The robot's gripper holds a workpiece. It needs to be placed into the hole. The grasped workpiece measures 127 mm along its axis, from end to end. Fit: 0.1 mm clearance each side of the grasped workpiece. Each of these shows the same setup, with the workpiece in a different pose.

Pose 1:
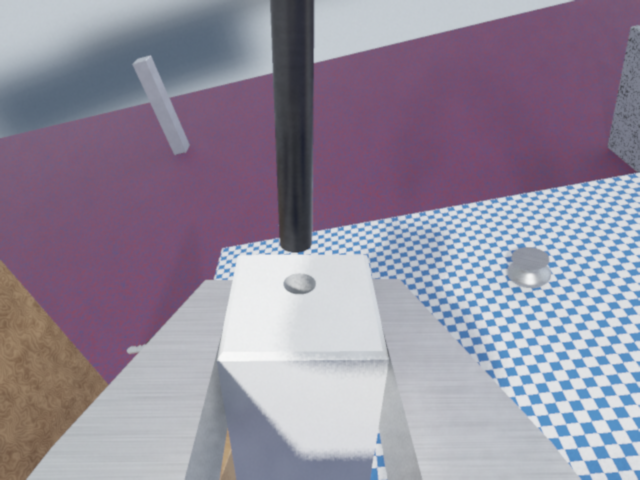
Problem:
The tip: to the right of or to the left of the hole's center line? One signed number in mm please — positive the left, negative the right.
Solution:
+0.7
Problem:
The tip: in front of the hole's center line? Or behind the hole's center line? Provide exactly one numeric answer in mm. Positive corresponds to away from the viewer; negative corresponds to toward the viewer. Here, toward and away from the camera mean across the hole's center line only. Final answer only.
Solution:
+3.6
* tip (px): [295, 243]
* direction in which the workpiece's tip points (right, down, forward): [0.00, 0.83, 0.55]

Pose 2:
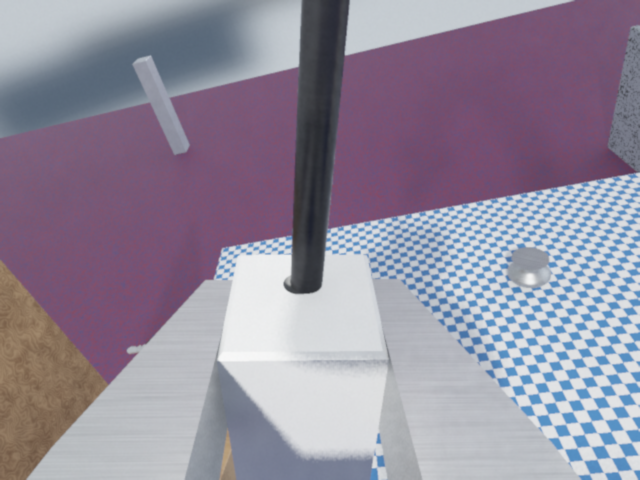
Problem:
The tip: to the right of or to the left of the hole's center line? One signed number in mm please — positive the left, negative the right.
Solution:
-1.4
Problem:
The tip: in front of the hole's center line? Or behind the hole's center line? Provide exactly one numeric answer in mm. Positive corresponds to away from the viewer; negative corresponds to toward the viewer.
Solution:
-0.1
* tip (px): [306, 282]
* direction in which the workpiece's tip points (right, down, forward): [-0.05, 0.81, 0.58]
